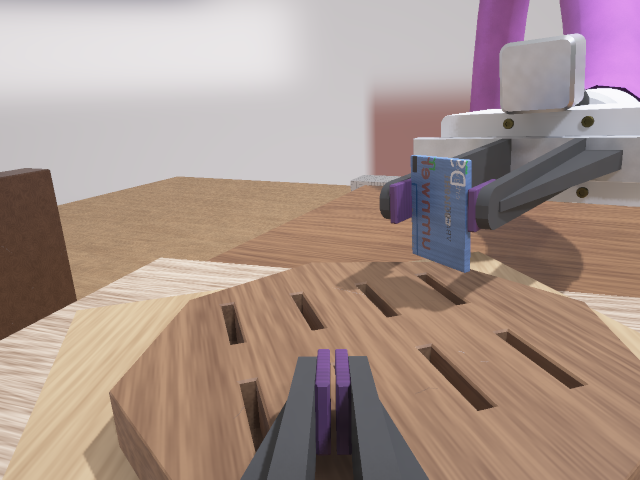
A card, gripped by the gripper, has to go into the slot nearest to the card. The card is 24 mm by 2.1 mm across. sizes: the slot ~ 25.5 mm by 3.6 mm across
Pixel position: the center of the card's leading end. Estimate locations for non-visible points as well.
[439, 262]

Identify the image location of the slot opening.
[440, 287]

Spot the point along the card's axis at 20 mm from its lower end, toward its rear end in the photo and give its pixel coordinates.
[439, 198]

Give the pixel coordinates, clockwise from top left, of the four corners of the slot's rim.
[416, 274], [426, 272], [468, 302], [457, 304]

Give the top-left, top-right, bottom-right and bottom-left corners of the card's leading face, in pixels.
[412, 253], [417, 252], [470, 271], [464, 273]

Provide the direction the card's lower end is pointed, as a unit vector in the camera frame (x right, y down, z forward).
[0.07, 0.96, 0.27]

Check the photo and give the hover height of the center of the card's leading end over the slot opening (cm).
0.81

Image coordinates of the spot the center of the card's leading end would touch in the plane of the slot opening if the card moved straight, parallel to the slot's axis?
[438, 286]

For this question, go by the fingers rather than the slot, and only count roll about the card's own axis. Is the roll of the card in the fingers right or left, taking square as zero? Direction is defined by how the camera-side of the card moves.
Left

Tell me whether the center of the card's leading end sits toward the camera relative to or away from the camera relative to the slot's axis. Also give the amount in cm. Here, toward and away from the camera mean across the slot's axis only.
0.04 cm away

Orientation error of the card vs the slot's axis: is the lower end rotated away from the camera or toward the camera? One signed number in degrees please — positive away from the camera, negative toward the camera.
-1

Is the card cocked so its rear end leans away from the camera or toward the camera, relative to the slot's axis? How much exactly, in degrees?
1° away

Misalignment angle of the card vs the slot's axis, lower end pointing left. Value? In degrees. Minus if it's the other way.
-2

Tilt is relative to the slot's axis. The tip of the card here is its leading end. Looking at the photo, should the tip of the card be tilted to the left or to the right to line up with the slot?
To the left.

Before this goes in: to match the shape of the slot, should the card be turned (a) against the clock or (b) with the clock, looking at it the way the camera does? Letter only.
b

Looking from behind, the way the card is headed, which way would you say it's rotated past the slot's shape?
Counterclockwise.

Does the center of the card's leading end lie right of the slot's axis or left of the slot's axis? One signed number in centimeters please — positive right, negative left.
-0.06
